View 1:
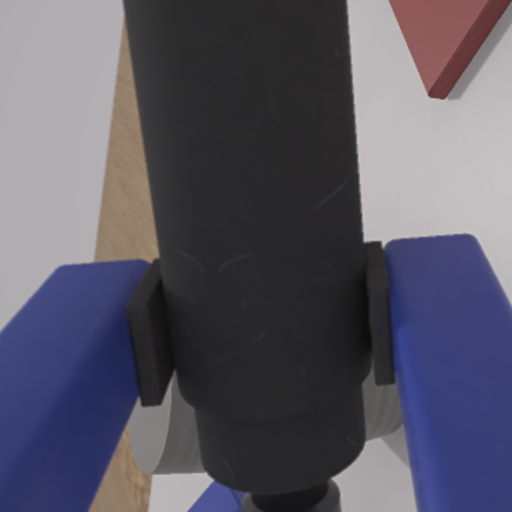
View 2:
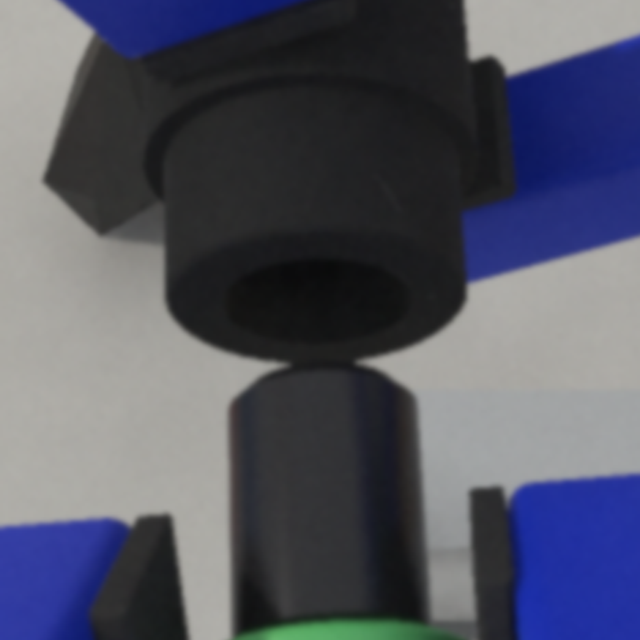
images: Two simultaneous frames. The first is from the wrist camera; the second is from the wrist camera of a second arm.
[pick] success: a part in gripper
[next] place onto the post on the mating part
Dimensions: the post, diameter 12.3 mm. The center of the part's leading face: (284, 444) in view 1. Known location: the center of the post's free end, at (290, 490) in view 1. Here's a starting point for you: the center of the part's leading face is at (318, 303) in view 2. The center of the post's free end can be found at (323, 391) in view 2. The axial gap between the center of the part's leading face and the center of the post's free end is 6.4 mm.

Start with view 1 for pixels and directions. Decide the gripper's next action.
It's lined up and straight, so slide it straight on.

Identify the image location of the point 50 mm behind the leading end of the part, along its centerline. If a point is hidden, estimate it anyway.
(241, 30)

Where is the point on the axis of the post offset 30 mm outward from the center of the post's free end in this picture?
(266, 265)

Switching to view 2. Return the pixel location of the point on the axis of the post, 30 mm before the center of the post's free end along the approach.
(307, 12)

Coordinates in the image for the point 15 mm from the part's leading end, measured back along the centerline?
(311, 112)

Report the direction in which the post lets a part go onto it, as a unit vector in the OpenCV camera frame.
[0.10, 0.92, -0.39]

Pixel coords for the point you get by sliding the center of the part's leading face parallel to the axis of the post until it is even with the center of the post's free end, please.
(322, 391)

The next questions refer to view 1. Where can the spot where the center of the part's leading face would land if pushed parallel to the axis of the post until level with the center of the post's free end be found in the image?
(289, 490)
